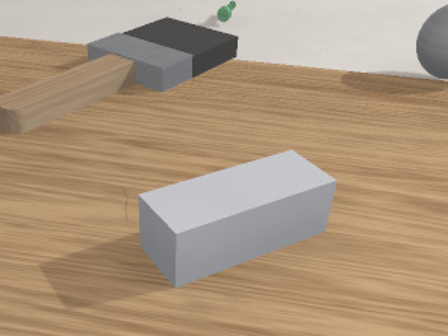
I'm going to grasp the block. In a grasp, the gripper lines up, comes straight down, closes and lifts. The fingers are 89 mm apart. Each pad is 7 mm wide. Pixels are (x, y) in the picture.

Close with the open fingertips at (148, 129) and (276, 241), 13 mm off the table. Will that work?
Yes
